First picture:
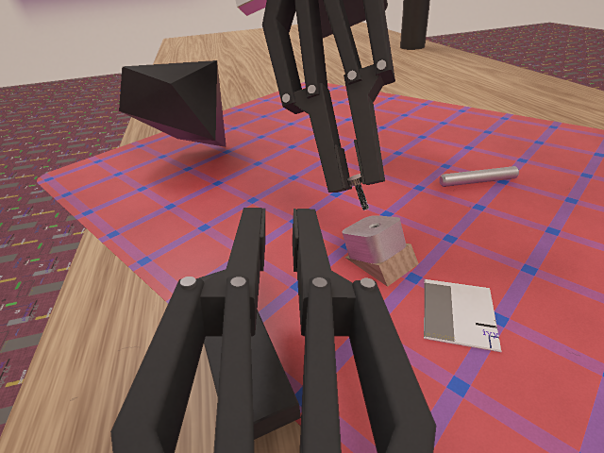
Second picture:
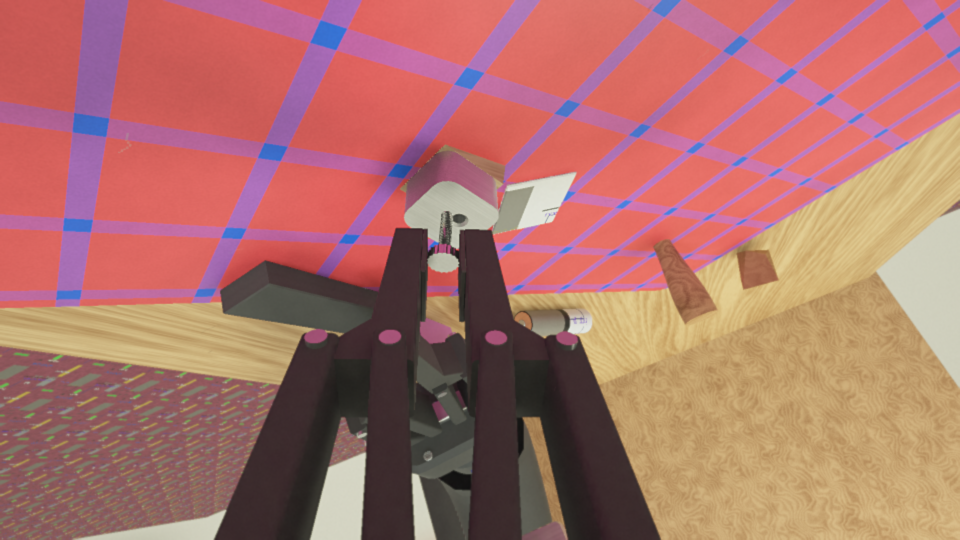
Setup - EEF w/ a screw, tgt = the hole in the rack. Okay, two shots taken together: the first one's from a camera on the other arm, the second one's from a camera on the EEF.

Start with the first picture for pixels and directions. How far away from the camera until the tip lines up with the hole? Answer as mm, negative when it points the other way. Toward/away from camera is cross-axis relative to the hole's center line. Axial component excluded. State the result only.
-10

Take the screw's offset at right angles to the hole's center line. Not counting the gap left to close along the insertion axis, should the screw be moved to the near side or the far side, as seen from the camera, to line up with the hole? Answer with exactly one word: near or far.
near

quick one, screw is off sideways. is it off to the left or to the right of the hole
to the left

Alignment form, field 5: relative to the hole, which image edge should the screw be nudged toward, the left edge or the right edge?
Right edge

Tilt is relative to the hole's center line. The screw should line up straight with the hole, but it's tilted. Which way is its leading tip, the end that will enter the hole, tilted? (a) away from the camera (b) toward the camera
a

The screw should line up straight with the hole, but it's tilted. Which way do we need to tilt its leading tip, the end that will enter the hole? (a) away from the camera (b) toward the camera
b
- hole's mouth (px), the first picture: [374, 225]
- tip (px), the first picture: [365, 208]
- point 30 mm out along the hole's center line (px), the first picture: [361, 172]
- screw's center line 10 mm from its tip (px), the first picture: [360, 192]
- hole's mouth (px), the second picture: [458, 220]
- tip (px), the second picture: [447, 214]
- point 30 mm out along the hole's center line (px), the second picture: [459, 289]
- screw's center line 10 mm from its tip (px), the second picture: [445, 238]
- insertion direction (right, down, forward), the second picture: [-0.03, -0.75, 0.66]
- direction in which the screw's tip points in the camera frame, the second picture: [0.03, -0.79, 0.62]
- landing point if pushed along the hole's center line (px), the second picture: [447, 199]
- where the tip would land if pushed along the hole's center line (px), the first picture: [369, 220]

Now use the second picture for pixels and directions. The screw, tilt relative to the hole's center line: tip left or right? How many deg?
3° right
